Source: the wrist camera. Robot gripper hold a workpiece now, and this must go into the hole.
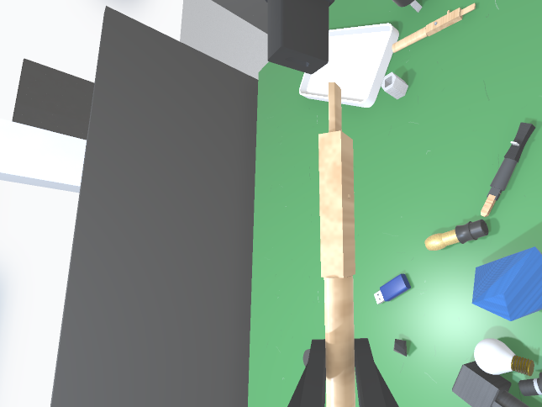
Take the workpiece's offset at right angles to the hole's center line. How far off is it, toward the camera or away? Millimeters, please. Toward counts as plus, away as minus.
-3.7 mm
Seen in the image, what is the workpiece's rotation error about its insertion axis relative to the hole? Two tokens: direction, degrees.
clockwise 32
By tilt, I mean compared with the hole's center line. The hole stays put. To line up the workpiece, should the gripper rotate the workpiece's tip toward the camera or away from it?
Rotate the tip 3° toward the camera.
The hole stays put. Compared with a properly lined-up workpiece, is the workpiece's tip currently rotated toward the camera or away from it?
The tip is rotated 3° away from the camera.
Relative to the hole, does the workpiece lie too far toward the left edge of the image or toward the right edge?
It lies too far toward the right edge.
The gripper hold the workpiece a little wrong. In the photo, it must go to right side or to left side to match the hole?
Left side
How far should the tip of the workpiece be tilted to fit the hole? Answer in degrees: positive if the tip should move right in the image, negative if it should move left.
+2°
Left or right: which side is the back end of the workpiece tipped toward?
Right
